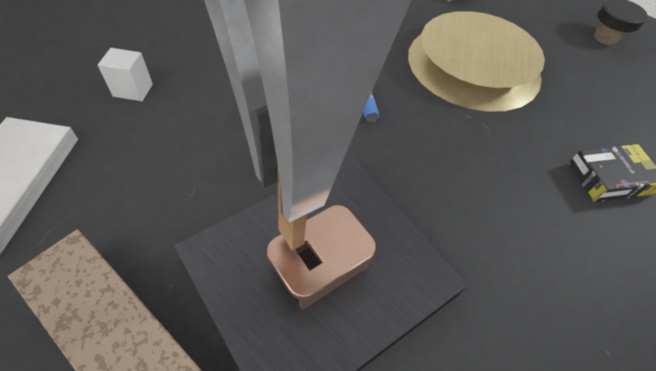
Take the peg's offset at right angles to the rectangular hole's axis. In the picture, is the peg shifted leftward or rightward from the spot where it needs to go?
It's shifted leftward.
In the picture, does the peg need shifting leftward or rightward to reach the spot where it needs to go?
It needs shifting rightward.
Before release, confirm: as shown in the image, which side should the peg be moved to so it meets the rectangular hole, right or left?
Right
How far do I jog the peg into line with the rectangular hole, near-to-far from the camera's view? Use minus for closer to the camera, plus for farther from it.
-5.8 mm
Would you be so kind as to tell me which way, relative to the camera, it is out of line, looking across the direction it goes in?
Away from the camera
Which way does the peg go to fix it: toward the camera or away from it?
Toward the camera, 5.8 mm.
